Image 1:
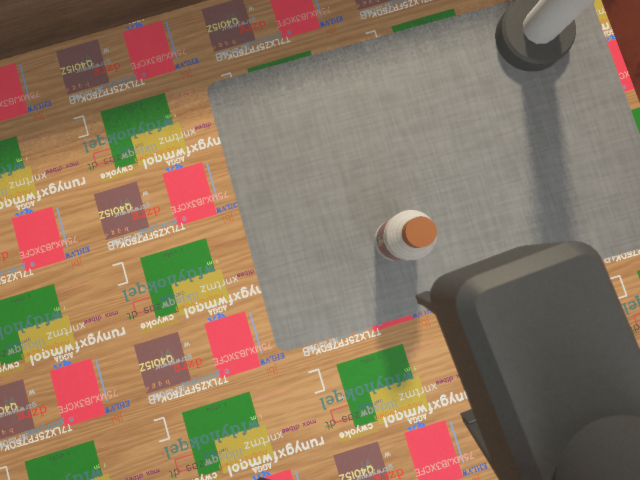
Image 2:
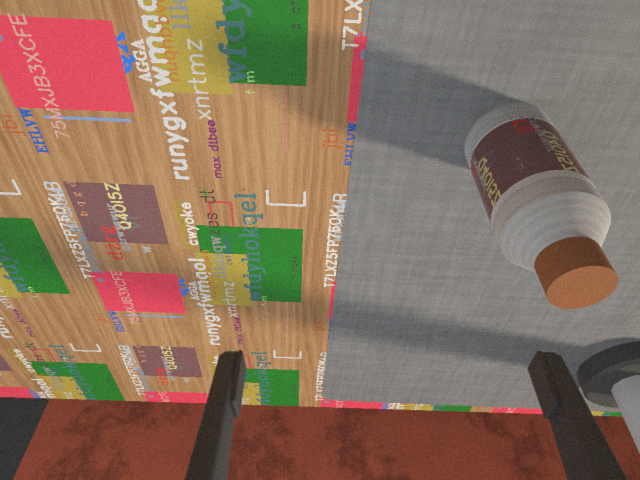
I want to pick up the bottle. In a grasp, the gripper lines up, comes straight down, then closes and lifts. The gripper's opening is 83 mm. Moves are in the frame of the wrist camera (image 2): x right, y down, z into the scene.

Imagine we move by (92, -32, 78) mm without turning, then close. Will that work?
Yes.

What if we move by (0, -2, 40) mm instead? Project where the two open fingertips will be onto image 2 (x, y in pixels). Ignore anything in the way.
(262, 325) and (483, 325)

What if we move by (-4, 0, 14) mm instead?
(238, 347) and (498, 347)
